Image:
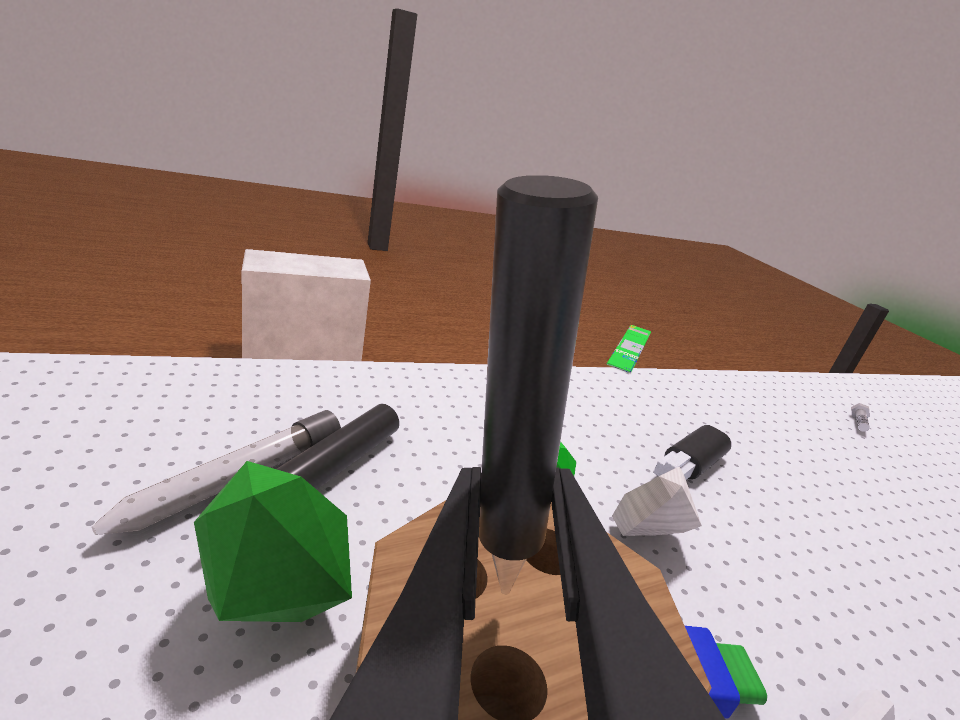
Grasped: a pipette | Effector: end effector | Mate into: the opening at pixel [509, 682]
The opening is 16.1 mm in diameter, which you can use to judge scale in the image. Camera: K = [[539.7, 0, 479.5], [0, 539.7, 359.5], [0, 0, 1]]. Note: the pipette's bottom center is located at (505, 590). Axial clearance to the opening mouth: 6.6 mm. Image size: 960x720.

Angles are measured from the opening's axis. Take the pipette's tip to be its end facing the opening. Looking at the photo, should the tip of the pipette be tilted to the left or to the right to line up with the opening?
To the left.
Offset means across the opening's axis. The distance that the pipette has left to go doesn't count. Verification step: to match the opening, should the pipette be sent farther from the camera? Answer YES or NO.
NO
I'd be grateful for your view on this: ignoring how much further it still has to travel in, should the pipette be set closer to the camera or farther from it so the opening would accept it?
closer
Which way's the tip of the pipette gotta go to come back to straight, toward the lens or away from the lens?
Toward
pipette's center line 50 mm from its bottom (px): (524, 414)
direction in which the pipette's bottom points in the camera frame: [-0.04, 0.85, 0.53]
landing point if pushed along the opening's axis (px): (499, 610)
